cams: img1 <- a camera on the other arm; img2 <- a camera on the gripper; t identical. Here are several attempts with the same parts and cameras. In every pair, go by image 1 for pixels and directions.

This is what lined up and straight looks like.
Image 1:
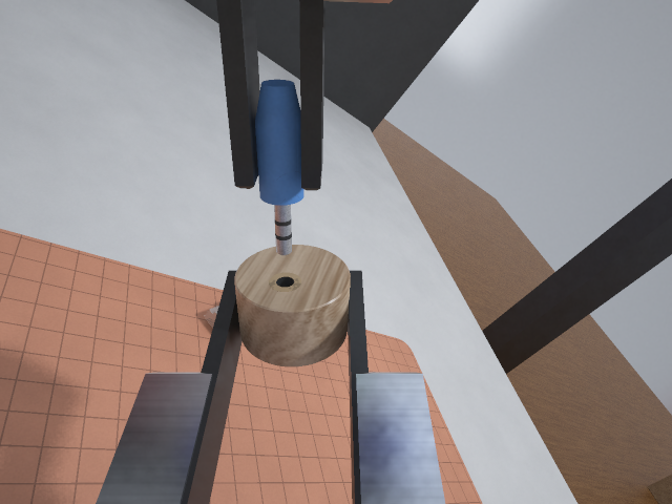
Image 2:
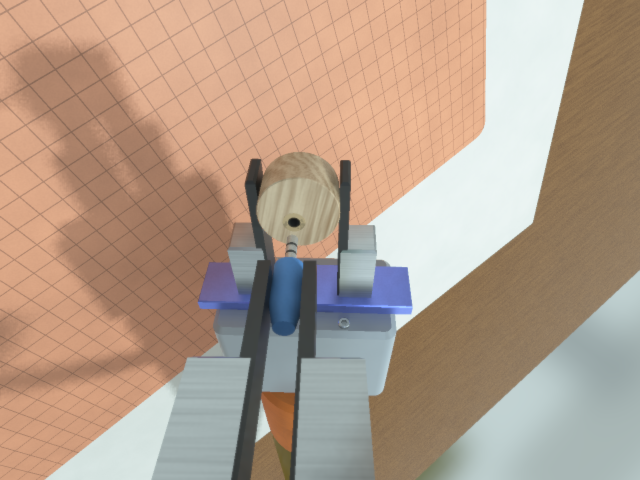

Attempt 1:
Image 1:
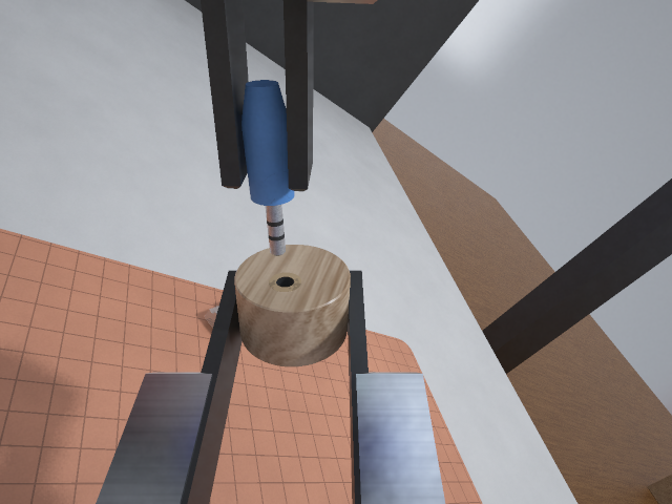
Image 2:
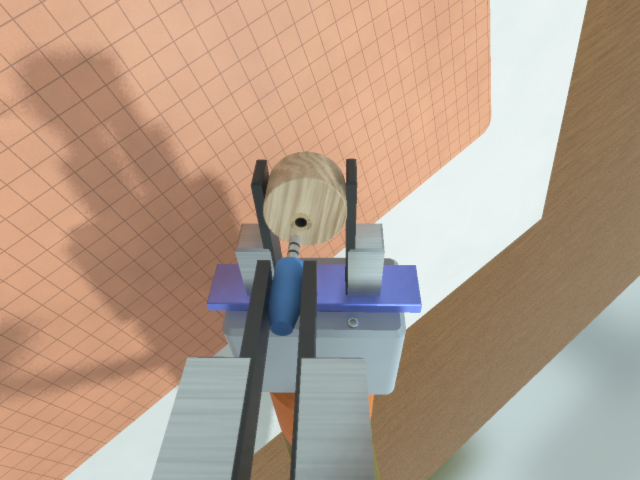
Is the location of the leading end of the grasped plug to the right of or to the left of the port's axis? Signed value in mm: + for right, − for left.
-1

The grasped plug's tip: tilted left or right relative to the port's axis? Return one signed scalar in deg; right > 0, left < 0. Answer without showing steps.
+2

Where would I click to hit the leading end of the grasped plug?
[278, 253]

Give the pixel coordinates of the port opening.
[285, 282]

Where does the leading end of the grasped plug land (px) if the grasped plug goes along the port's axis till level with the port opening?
[279, 281]

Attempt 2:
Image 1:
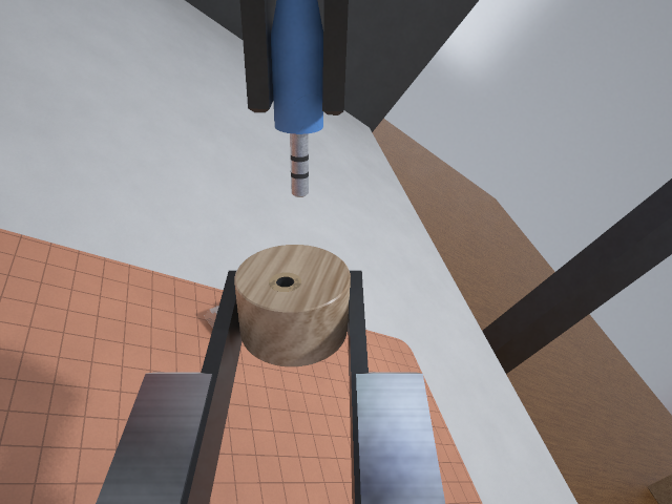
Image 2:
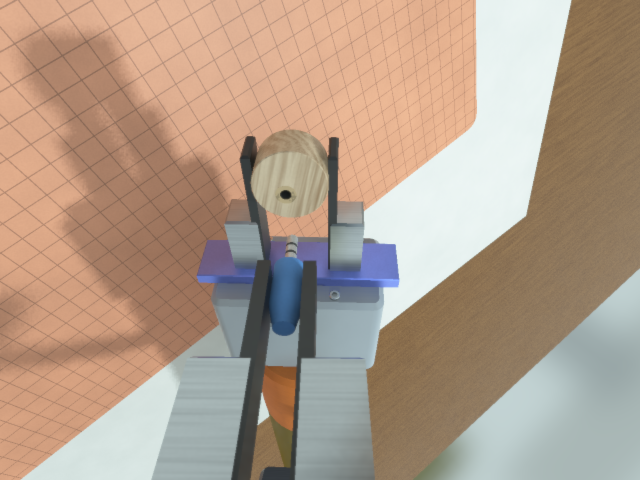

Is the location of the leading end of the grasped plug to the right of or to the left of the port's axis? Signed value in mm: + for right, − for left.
+4

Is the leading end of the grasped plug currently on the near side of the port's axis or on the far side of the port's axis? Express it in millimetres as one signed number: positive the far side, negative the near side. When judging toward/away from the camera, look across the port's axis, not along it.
-2

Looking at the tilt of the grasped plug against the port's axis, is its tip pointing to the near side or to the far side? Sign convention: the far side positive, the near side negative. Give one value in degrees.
0

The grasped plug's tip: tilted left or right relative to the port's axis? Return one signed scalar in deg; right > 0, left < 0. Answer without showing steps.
0

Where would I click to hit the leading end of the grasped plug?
[299, 194]

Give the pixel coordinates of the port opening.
[285, 282]

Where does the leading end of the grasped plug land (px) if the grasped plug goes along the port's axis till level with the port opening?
[301, 285]

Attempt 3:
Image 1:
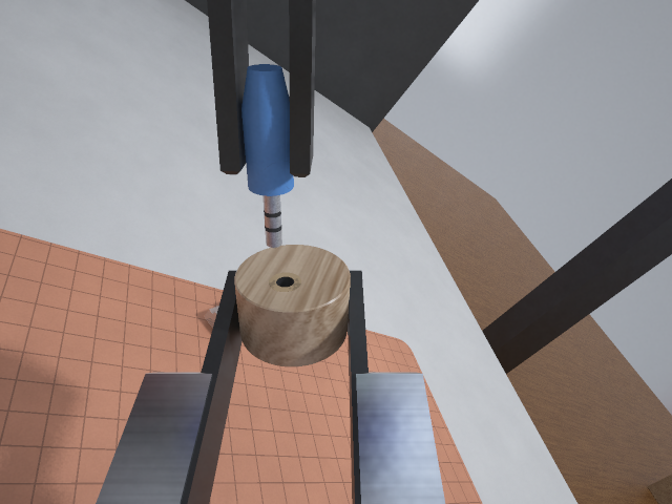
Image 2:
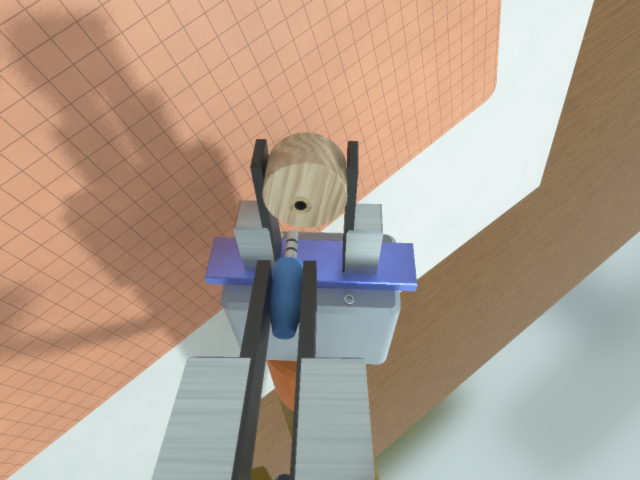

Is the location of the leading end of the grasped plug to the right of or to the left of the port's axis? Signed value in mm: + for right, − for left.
-2

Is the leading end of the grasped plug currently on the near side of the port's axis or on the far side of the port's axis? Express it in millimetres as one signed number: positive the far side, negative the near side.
-1

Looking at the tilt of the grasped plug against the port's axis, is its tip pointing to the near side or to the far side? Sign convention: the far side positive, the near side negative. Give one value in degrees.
+1

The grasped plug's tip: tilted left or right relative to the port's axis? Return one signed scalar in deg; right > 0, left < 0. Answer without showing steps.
0

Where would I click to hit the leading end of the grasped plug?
[274, 245]

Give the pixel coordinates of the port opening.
[285, 282]

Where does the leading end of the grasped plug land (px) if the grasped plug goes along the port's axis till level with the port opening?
[276, 286]

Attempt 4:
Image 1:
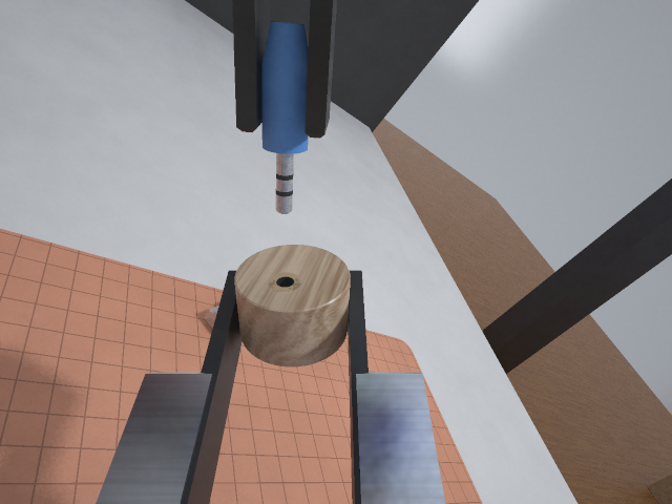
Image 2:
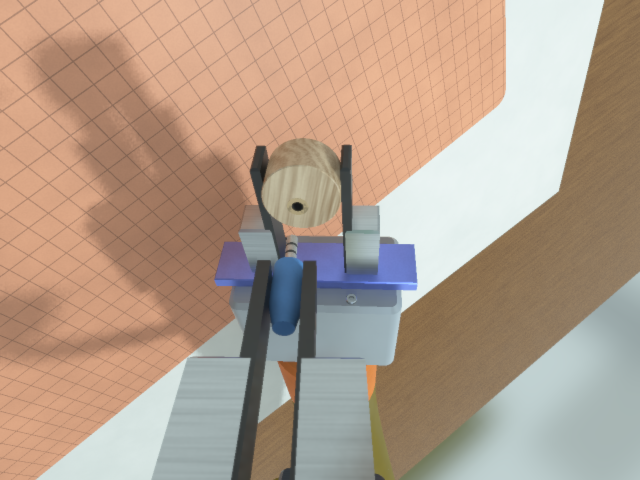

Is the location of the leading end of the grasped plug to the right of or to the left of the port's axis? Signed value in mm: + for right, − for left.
0

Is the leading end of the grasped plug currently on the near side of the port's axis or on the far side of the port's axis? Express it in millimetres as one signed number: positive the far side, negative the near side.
+2

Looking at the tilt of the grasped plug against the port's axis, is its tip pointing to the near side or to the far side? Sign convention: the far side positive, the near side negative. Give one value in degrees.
-4

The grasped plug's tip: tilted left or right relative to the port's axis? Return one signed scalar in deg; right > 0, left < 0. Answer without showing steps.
-3

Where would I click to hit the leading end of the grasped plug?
[283, 211]

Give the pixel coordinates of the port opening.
[285, 282]

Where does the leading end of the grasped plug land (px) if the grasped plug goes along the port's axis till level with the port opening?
[286, 278]

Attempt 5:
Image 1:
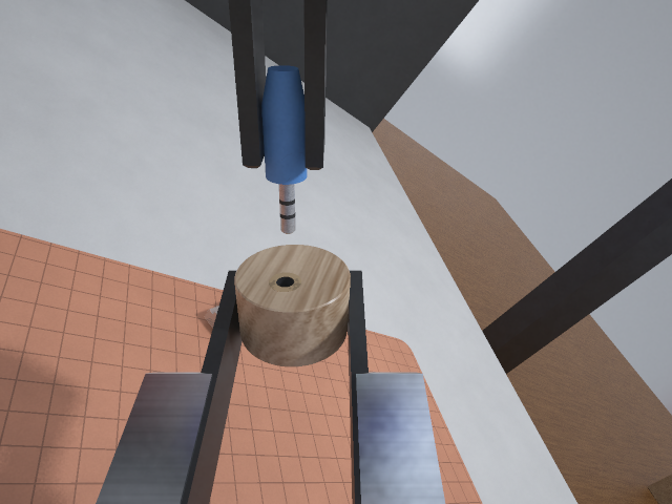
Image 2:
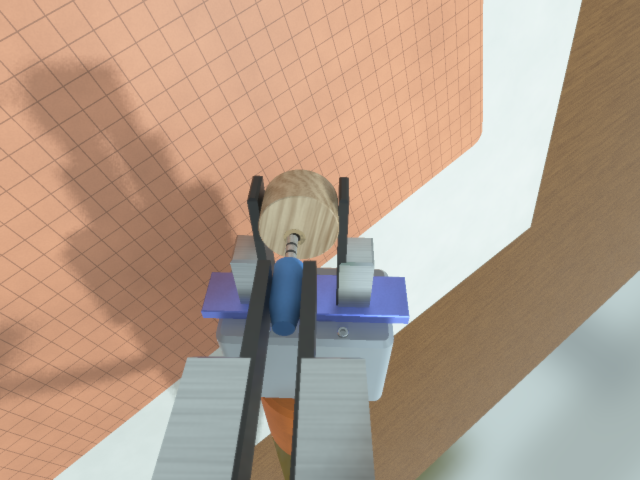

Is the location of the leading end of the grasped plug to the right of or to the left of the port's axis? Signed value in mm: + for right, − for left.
+1

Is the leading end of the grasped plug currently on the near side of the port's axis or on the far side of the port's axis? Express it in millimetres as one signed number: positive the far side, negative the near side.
+7

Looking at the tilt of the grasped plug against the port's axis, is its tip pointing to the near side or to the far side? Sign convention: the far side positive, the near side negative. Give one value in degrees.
0

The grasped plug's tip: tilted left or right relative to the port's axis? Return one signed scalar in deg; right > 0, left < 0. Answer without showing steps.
0

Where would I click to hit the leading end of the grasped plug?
[288, 231]

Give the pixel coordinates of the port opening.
[285, 282]

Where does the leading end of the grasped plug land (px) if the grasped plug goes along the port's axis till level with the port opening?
[289, 264]
